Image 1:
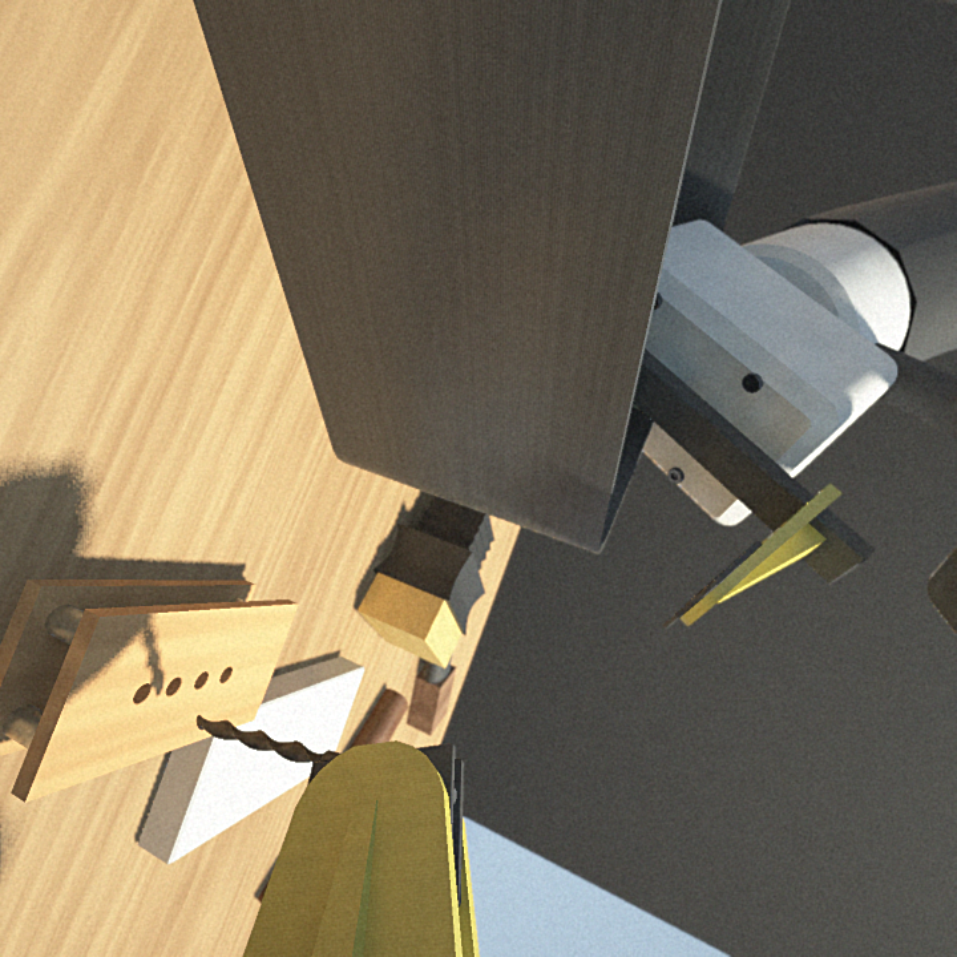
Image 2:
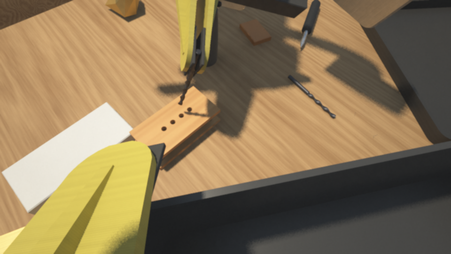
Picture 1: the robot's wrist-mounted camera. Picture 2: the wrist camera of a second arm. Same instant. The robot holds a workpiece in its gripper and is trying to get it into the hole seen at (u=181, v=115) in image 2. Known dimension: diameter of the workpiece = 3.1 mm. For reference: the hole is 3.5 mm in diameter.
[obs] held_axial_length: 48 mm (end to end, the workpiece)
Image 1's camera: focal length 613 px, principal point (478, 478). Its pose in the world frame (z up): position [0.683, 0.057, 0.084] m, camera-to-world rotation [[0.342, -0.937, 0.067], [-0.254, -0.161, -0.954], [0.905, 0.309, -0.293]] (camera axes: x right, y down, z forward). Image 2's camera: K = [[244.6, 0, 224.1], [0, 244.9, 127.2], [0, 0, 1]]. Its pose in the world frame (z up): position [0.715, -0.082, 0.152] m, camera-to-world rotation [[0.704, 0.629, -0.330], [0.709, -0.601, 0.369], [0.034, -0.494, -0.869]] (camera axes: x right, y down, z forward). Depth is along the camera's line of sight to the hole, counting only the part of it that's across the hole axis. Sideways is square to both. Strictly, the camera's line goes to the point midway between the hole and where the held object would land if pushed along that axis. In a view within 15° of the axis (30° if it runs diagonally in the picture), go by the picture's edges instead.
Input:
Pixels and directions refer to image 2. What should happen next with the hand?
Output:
Swing the workpiece's tail end 16 deg left and 7 deg farther from the camera, pivoting on its leading end. Shift the workpiece 0.7 mm left and 2.9 mm closer to the camera. Then push it straight in.
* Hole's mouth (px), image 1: (174, 686)
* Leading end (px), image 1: (200, 722)
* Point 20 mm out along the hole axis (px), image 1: (265, 735)
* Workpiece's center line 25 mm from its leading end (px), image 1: (316, 757)
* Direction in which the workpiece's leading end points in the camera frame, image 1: [-0.90, -0.04, 0.44]
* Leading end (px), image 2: (180, 104)
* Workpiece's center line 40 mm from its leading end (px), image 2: (194, 62)
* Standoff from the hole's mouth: 8.8 mm
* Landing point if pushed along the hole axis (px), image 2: (181, 111)
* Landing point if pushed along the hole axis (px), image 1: (160, 700)
